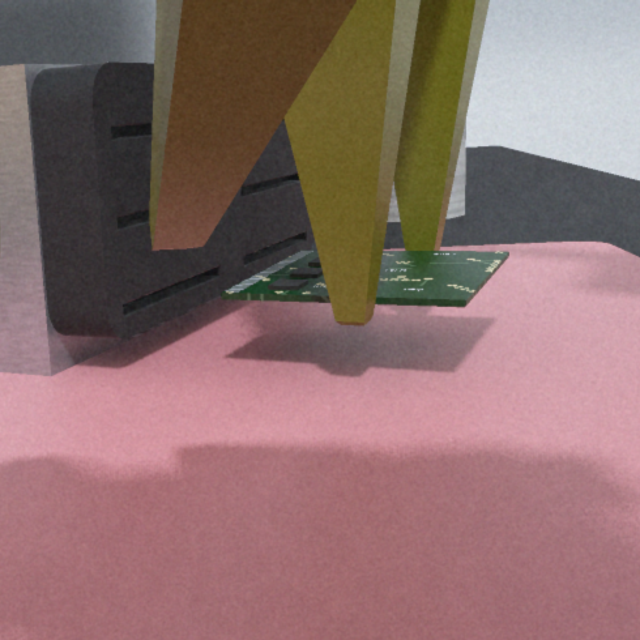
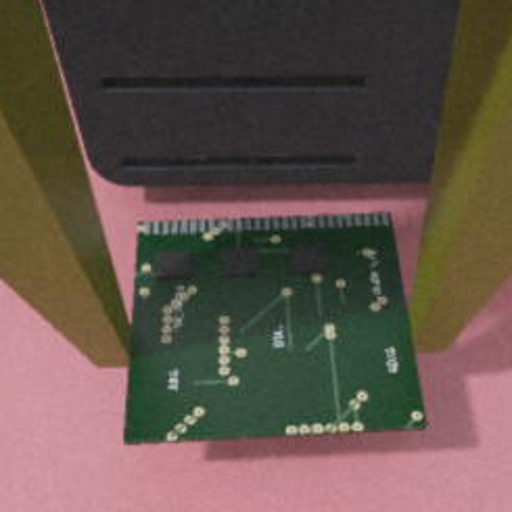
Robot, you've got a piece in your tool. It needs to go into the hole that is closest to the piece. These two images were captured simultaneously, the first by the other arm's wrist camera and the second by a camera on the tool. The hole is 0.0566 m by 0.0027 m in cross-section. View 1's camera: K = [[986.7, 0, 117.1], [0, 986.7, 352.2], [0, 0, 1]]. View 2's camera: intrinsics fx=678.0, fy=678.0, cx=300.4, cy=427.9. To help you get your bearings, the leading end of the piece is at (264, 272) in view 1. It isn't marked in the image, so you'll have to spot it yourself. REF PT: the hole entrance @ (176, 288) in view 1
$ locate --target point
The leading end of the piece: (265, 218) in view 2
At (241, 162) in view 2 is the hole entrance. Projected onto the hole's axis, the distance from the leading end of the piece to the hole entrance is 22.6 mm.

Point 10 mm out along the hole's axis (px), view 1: (211, 289)
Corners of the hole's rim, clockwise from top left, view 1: (123, 304), (220, 266), (220, 275), (124, 316)
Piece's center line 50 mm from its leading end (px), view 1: (470, 276)
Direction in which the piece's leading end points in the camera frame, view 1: [-0.87, -0.06, 0.49]
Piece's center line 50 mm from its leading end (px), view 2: (275, 415)
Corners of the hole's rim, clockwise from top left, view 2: (120, 159), (358, 156), (356, 165), (123, 168)
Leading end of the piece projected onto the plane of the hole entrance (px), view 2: (261, 148)
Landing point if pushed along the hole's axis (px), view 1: (184, 271)
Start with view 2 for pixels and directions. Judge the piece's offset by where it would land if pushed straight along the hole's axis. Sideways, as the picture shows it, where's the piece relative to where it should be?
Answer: Too far right
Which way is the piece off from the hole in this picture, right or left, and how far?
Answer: Right, 5.1 mm
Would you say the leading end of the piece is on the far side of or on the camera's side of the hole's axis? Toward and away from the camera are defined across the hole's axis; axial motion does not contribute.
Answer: Camera's side
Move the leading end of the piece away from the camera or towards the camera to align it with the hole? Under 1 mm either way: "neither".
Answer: Away
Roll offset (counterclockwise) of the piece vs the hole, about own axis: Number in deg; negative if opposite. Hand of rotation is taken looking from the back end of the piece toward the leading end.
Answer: 2
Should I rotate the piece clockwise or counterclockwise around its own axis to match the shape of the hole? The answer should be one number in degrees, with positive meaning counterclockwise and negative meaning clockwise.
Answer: -2
